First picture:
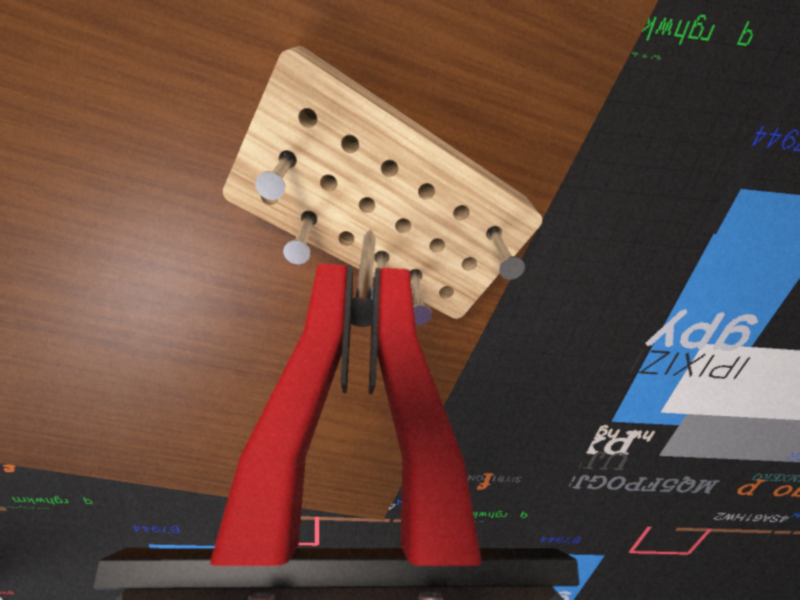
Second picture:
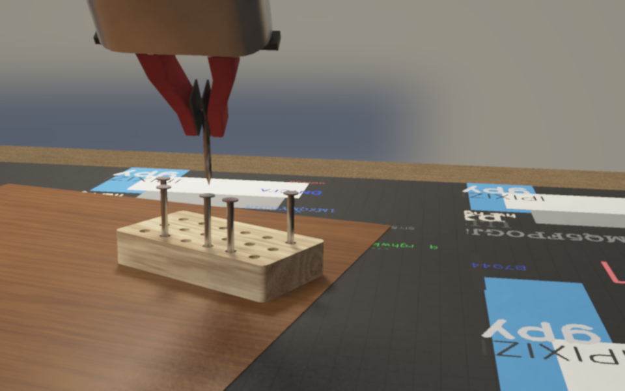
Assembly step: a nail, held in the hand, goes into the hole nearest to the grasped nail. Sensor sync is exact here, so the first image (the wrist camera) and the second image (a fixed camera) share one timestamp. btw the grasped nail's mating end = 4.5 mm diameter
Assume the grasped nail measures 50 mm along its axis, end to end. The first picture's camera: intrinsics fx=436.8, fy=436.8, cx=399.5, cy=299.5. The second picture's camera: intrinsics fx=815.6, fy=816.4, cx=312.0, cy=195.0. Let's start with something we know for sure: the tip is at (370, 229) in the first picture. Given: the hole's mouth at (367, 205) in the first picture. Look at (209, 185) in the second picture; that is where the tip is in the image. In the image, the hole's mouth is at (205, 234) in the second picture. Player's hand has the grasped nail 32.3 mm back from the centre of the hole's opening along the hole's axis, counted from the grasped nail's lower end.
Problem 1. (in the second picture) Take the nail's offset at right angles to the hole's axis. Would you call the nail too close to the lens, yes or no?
No
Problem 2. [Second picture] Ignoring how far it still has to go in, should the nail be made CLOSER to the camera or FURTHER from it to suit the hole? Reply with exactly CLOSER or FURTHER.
CLOSER
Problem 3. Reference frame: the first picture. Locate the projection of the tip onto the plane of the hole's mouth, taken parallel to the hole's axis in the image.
(372, 198)
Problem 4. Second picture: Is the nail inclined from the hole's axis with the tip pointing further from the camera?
Yes
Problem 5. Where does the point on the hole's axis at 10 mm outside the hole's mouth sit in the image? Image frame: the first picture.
(366, 213)
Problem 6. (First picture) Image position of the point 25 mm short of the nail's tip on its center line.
(366, 265)
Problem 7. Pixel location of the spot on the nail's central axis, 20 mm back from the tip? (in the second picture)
(207, 155)
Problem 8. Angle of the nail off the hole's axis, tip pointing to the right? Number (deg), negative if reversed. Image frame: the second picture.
2
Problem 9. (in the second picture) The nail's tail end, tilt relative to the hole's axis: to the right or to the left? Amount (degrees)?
2° left
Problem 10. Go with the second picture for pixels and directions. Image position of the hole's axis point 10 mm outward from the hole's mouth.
(205, 219)
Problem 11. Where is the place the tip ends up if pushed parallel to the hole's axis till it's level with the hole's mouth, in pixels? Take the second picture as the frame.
(209, 233)
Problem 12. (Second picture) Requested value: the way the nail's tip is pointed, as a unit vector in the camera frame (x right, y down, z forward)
[0.01, 0.96, 0.28]
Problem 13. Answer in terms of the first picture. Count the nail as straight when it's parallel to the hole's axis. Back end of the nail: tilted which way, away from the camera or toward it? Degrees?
Away from the camera, 3°
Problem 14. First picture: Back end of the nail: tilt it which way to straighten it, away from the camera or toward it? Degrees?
Toward the camera, 3°
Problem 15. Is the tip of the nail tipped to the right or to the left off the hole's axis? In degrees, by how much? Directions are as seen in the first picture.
1° right
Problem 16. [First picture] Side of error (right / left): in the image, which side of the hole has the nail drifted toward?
Right
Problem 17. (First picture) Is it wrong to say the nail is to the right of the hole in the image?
No
